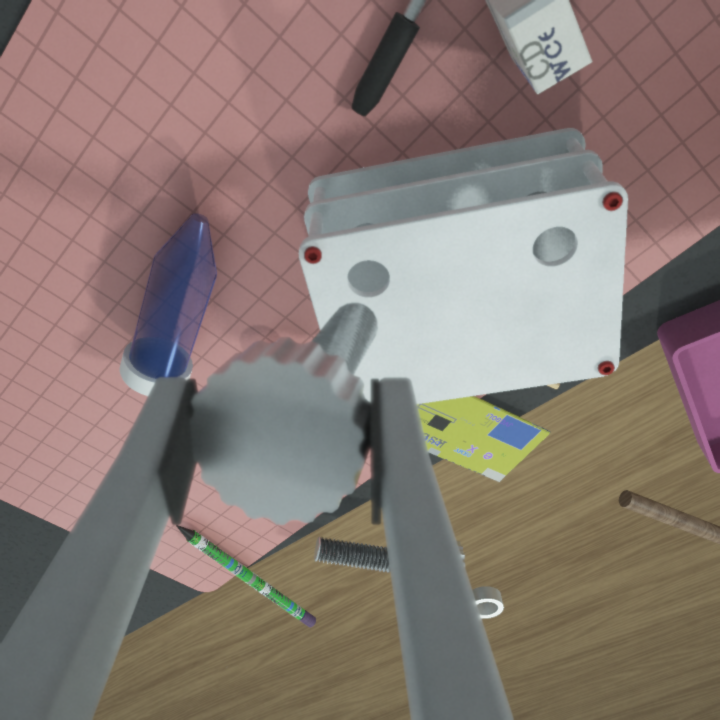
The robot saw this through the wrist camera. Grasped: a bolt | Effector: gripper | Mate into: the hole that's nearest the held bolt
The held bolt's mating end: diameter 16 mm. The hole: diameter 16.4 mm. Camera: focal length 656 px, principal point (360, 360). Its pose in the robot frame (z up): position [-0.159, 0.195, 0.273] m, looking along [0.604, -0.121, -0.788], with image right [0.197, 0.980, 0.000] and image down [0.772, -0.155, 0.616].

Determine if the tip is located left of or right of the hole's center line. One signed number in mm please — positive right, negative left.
-4.7
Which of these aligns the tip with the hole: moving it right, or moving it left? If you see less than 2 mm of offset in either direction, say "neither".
right
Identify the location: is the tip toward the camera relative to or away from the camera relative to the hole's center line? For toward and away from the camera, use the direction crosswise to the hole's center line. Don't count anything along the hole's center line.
toward
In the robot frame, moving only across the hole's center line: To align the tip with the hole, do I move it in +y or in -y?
+y
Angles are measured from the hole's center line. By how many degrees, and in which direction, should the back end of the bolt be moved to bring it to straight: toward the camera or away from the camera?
19.1°, away from the camera
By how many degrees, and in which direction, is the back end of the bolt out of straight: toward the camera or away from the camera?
19.1°, toward the camera
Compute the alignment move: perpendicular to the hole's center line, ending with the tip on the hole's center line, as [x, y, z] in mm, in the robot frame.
[2.6, 4.3, 0.0]
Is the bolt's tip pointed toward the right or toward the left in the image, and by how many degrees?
Toward the right, 10.1°
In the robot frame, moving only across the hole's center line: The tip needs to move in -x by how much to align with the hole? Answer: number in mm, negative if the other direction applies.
-2.6
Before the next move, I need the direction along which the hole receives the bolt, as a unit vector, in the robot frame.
[0.00, 0.00, -1.00]
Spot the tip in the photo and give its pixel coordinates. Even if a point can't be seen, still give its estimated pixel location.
(355, 324)
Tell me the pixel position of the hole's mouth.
(368, 279)
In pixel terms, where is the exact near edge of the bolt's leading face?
(356, 303)
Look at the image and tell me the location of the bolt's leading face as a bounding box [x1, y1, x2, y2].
[334, 303, 376, 344]
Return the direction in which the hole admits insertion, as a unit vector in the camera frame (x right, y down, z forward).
[0.00, -0.62, 0.79]
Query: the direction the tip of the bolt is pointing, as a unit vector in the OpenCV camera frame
[0.18, -0.32, 0.93]
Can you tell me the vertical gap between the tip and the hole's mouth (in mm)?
32.1 mm
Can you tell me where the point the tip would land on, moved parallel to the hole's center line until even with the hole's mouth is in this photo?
(356, 275)
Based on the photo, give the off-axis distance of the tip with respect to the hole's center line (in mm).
5.0 mm
